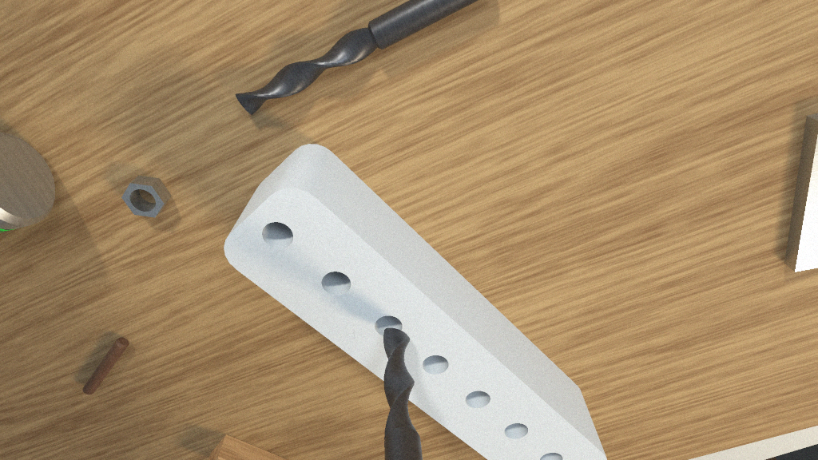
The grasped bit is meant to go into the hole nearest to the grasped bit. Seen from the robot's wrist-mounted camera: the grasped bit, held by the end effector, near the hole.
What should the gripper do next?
Tilt the grasped bit's rear end 2° to the left and 10° further from the camera, pivoting on its leading end. Move the grasped bit 2.8 mm to the left and 1.2 mm nearer to the camera. Then slide it straight in.

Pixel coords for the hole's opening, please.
[388, 326]

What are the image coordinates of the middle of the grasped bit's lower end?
[396, 334]

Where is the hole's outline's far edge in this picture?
[388, 336]

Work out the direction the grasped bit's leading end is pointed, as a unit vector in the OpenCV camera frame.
[-0.05, -0.35, 0.94]

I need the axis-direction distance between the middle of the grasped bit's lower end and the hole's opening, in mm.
2.4 mm

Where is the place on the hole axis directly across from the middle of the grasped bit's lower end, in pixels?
[388, 331]

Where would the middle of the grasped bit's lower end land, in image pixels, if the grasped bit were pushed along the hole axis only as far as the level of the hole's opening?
[396, 329]
